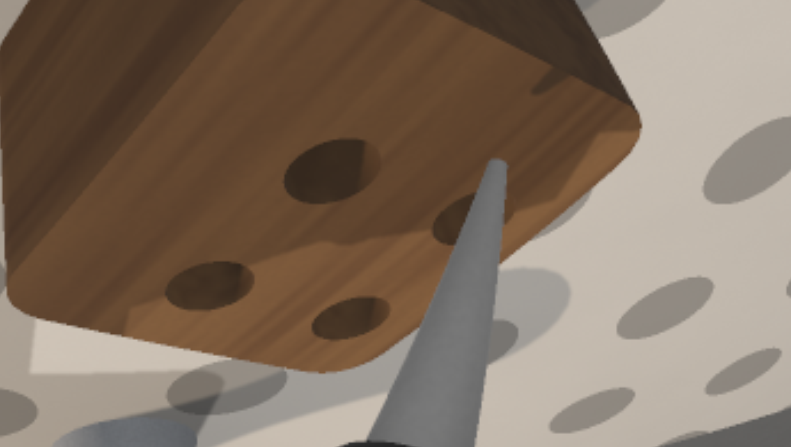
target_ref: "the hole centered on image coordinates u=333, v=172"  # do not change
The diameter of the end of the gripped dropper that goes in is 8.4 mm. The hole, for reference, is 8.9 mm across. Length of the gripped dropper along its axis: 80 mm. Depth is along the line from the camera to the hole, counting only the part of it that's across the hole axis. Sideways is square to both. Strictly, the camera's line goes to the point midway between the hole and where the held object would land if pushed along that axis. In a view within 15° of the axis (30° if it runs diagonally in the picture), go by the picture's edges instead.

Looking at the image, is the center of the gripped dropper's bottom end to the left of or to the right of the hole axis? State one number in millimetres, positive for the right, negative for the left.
13.6

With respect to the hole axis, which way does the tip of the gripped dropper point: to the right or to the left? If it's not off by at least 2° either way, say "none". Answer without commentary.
Right

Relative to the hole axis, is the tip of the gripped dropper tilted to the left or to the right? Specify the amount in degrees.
29° right
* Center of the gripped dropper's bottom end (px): (497,165)
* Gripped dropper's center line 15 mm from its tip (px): (458,320)
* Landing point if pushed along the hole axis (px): (480,123)
